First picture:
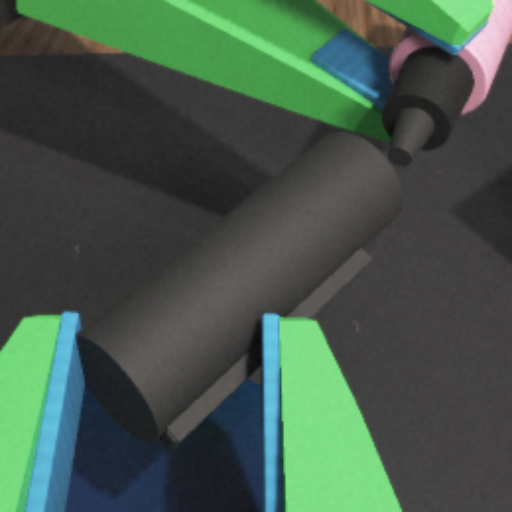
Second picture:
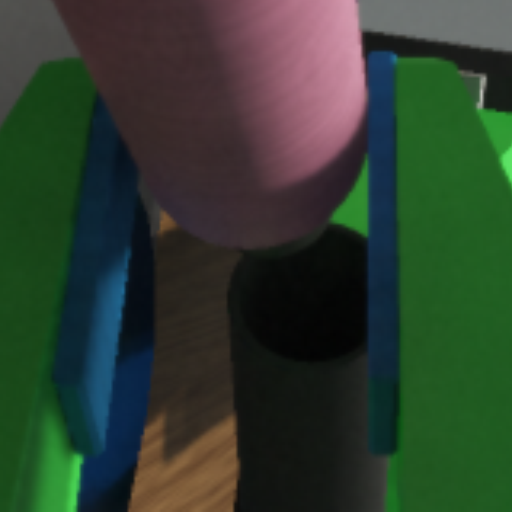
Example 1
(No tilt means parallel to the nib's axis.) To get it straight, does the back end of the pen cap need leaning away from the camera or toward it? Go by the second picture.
Away from the camera
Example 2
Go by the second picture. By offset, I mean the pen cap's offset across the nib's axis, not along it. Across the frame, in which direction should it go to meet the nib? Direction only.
left
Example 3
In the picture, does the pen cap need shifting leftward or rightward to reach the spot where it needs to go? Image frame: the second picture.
It needs shifting leftward.
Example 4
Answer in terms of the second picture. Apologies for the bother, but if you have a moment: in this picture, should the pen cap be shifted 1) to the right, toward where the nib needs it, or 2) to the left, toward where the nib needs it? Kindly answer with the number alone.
2
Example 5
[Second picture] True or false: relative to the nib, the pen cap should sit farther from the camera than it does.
True
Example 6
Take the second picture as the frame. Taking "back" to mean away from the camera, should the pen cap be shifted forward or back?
back
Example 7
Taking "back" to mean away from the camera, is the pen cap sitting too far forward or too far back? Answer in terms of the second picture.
too far forward
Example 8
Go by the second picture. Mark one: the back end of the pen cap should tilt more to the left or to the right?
right
